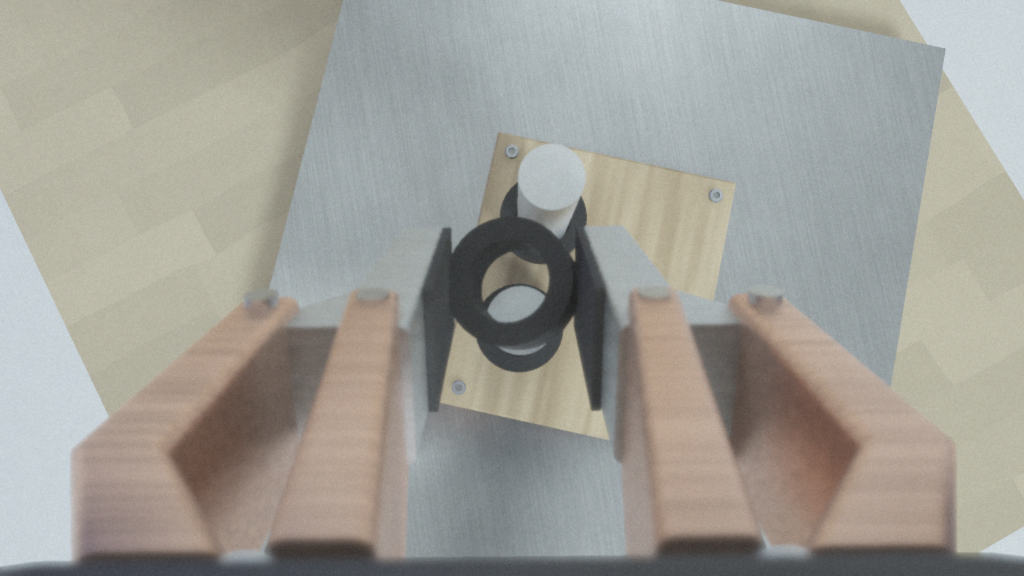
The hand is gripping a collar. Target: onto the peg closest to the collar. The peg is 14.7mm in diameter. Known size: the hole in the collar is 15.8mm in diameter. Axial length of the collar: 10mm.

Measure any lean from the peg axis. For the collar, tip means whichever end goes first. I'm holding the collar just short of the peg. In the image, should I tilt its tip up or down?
Up

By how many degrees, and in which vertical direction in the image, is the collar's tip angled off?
4° down

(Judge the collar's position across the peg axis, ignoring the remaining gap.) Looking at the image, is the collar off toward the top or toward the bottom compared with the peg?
It's off toward the top of the image.

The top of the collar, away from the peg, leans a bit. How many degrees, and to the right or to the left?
13° to the left

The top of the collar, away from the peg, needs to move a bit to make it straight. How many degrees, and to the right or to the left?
13° to the right
